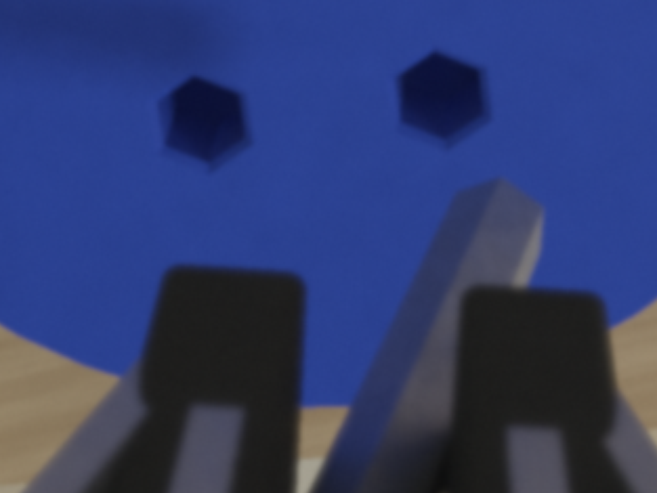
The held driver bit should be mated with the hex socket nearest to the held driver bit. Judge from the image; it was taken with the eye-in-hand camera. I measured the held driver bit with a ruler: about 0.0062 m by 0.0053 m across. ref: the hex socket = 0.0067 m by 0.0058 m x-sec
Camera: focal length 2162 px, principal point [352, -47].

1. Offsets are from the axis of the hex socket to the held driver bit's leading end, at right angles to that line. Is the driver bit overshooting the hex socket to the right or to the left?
right
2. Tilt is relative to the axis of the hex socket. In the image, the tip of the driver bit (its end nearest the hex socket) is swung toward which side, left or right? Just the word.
right
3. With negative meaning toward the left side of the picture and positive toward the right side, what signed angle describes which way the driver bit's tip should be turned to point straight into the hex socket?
-13°
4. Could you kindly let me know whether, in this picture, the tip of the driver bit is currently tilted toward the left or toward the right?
The tip is tilted toward the right.
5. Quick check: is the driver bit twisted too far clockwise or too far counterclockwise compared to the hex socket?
clockwise
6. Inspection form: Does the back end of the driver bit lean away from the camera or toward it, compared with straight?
The back end leans 2° away from the camera.
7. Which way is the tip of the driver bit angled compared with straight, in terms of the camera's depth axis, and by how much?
Toward the camera, 2°
